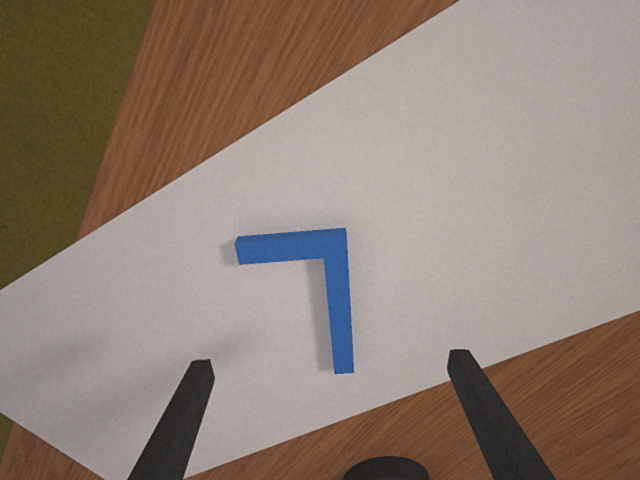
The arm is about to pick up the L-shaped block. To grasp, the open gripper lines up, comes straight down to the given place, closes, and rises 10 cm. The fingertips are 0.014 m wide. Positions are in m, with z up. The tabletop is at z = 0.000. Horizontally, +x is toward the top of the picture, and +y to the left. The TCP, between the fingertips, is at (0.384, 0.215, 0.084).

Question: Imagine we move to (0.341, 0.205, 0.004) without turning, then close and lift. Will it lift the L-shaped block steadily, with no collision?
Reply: Yes

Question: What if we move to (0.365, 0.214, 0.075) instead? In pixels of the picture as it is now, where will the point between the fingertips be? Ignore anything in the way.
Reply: (330, 376)

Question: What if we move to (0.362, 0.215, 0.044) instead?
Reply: (326, 335)

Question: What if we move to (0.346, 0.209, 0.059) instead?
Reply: (337, 376)
